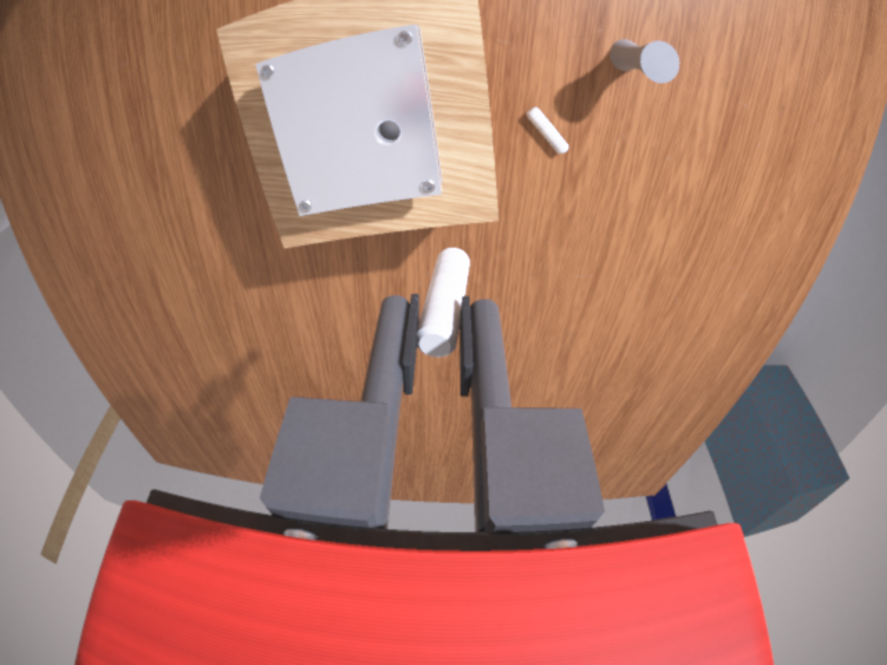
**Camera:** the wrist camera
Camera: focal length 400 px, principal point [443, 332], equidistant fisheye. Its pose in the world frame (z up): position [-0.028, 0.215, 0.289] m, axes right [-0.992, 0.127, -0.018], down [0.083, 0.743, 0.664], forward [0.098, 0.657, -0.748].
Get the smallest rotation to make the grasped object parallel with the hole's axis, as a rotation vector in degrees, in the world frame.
[-2, -6, 0]
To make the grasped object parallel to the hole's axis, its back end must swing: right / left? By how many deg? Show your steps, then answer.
Tip at [453, 259]
30 mm back along its center line: [440, 320]
If it were straight, that would be at [453, 322]
The difference has a component of 13.3 px left
At about 3.97 px/mm, that's 13.3 / 3.97 = 3.4 mm
Its back end leans asin(3.4 / 30) = 7° that way, so its tip points right
Final answer: 7° right
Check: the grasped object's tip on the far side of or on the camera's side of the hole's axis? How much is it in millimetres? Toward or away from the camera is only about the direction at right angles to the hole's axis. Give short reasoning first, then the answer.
Tip at [453, 259], hole at [388, 132]
Gap along the axis ≈ 77.0 mm
Pushed straight in, it lands at [453, 177]
Its miss has a component of 29.7 px away from the camera
Scale that way ≈ 2.01 px/mm
Offset = 29.7 / 2.01 = 14.8 mm
Final answer: 14.8 mm to the far side
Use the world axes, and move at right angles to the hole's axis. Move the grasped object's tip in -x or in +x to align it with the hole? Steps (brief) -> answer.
Move right ≈ -34.4 mm, along [-0.93, 0.37, 0.00]
Move away from the camera ≈ -14.7 mm, along [0.37, 0.93, 0.00]
x: -34.4 × -0.93 + -14.7 × 0.37 = 26.6 mm
Final answer: +x
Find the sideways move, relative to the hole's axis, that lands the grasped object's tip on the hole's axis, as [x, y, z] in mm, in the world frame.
[26.5, -26.4, 0.0]
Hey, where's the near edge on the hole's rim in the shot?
[390, 121]
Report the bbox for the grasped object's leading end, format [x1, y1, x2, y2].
[441, 249, 465, 269]
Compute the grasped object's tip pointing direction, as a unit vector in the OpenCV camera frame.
[0.13, -0.65, 0.75]
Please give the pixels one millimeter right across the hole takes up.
2.2
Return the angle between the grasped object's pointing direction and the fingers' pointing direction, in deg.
6
